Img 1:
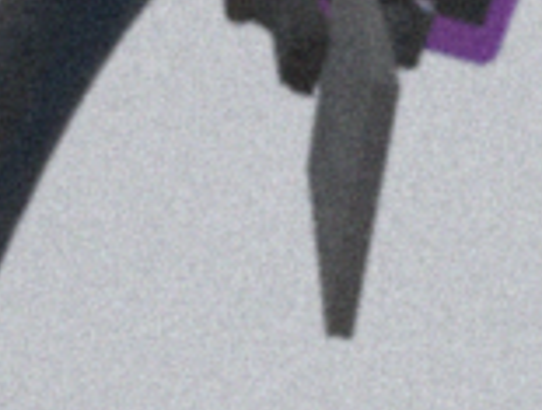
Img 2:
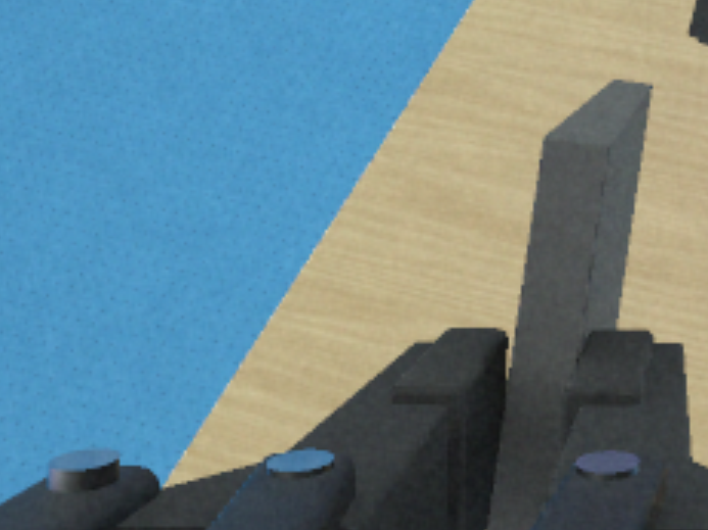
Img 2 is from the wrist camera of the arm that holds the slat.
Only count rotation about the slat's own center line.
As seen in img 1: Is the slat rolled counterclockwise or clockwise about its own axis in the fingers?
counterclockwise

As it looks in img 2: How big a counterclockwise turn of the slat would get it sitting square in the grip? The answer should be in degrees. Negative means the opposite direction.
8
